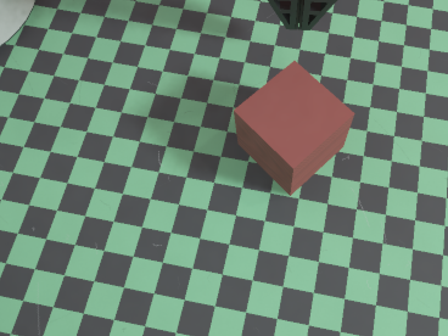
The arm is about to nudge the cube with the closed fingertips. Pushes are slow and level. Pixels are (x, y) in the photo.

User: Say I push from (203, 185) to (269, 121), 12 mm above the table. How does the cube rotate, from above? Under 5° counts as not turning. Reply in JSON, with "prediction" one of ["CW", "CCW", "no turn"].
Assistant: {"prediction": "CW"}
